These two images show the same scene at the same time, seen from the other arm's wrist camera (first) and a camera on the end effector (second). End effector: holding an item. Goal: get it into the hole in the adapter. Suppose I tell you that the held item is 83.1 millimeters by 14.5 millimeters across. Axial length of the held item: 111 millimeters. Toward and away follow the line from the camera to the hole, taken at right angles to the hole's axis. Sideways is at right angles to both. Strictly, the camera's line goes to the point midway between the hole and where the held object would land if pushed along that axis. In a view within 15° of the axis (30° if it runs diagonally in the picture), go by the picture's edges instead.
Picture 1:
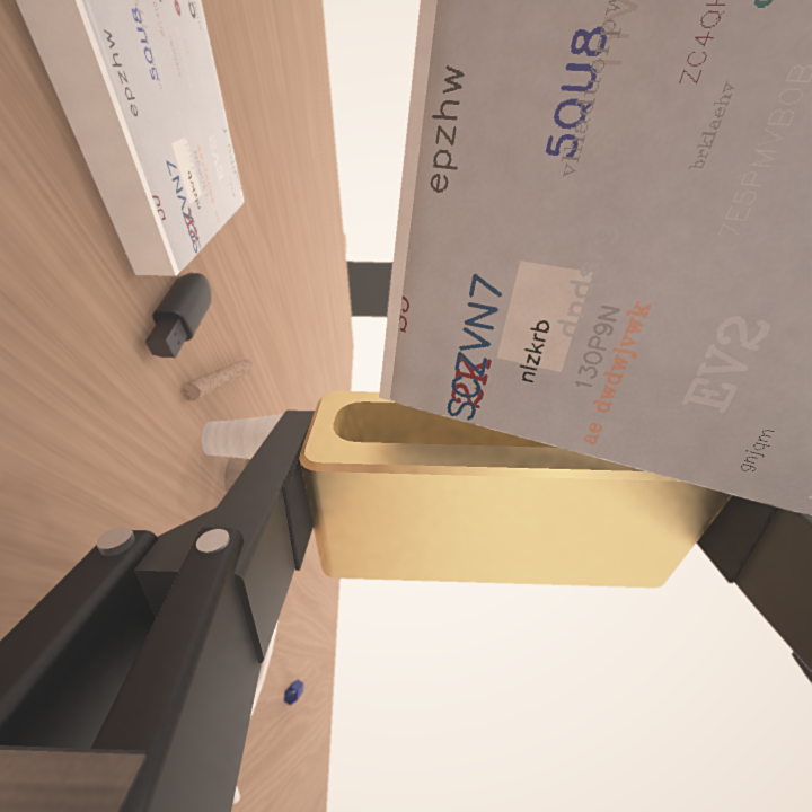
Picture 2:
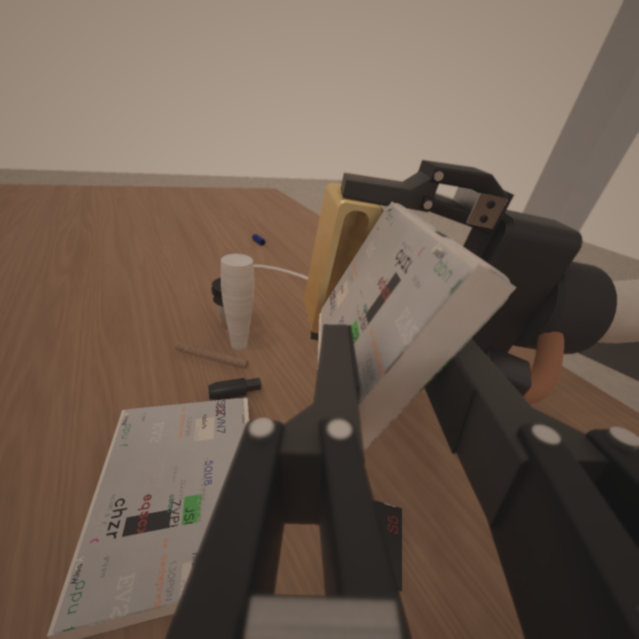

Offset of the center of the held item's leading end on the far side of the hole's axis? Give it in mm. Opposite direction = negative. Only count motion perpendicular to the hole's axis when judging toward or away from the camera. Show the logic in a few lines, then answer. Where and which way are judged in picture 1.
Picture 1: leading end at (574, 436), hole at (513, 424)
Picture 2: leading end at (361, 267), hole at (342, 276)
Let g be the gap along the axis, d the offset away from picture 1's camera, and s the offset to the right in picture 1
s ≈ 12.8 mm
In picture 1 it looks 0.4 mm out along the axis: 0.79 g + 0.61 d - 0.05 s = 0.4
In picture 2 it looks -0.6 mm out along the axis: 0.51 g - 0.72 d - 0.47 s = -0.6
Solving: g = 4.6 mm, d = -4.3 mm
So: -4.3

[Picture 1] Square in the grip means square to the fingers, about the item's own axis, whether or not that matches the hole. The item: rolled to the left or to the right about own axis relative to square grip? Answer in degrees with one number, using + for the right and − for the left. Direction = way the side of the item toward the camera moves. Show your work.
Across its leading end, its midline runs from (390, 388) to (811, 498)
Square in the fingers, that would run from (377, 431) to (737, 441)
So it's rolled about 29° to the left
So: -29

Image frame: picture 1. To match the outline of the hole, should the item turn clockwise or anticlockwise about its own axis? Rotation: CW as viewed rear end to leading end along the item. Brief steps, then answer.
Across its leading end, its midline runs from (390, 388) to (811, 498)
Matched to the hole, that would run from (377, 413) to (763, 458)
So it's rolled about 19° clockwise
So: Anticlockwise

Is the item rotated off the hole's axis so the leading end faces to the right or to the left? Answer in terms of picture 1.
Left

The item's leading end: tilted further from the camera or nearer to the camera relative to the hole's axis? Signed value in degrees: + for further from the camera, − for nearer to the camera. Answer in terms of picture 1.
-12
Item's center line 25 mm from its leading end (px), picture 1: (618, 317)
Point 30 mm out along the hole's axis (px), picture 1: (542, 300)
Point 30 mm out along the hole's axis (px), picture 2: (352, 301)
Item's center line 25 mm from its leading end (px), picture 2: (366, 282)
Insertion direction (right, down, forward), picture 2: [-0.14, -0.58, 0.80]
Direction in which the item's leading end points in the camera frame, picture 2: [0.02, -0.47, 0.88]
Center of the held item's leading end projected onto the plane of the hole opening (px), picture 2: (359, 264)
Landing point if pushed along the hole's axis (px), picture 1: (568, 452)
